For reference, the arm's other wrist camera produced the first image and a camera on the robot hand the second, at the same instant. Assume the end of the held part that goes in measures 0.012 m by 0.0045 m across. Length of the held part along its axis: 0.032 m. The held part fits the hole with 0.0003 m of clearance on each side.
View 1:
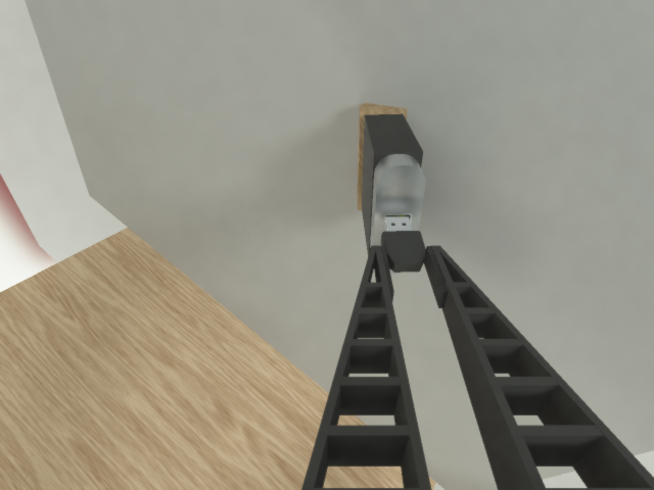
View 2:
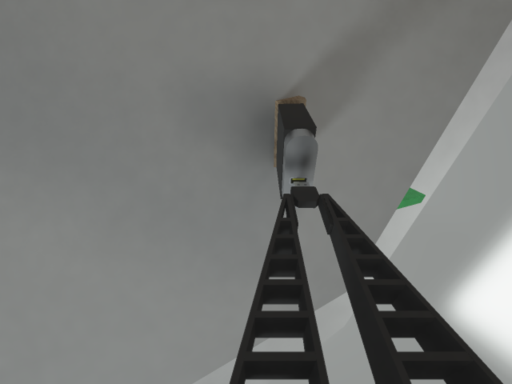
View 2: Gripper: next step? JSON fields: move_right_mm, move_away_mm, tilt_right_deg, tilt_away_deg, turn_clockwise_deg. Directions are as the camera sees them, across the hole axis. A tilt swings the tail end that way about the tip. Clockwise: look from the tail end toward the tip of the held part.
{"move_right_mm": -0.8, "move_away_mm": -1.8, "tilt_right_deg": -1, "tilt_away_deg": 10, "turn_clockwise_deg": -1}
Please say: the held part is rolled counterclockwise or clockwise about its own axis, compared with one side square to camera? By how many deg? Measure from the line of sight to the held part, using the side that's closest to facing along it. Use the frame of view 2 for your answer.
20.7° clockwise
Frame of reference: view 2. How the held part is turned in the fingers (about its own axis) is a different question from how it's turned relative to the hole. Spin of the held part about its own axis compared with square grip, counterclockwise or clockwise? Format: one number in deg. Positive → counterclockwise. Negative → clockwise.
-0.2
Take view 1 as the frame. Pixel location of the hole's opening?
(397, 219)
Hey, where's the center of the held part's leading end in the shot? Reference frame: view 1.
(396, 219)
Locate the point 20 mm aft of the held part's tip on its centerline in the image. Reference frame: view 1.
(403, 248)
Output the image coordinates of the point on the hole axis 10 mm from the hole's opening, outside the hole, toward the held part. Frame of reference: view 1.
(400, 230)
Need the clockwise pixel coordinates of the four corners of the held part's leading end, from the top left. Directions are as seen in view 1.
(384, 216), (408, 216), (407, 222), (383, 223)
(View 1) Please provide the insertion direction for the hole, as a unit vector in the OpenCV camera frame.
[0.00, -0.60, 0.80]
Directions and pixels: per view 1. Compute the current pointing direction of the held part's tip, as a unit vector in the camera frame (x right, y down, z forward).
[-0.03, -0.72, 0.69]
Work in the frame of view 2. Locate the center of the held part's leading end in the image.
(300, 184)
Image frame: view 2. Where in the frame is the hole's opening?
(298, 180)
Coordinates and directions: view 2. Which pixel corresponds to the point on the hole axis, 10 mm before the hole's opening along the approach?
(300, 188)
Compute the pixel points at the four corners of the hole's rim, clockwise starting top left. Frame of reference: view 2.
(290, 178), (306, 177), (306, 183), (290, 183)
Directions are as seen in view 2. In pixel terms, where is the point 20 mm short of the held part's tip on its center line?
(304, 196)
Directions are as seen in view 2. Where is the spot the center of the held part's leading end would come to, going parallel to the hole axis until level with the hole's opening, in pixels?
(300, 182)
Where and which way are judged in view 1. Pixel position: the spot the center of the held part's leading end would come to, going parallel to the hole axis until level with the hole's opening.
(395, 216)
